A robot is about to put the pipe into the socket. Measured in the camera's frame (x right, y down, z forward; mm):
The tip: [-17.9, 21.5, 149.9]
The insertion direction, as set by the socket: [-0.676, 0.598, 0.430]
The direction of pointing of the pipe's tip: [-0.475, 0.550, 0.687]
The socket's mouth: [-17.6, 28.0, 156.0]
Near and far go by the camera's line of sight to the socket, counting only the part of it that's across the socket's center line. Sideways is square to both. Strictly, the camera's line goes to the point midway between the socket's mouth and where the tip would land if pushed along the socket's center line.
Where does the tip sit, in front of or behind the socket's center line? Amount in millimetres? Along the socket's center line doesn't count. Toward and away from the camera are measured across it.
4.0 mm in front

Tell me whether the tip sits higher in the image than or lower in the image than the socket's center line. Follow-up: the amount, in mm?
4.8 mm higher

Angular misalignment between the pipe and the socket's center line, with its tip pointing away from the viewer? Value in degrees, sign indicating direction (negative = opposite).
18
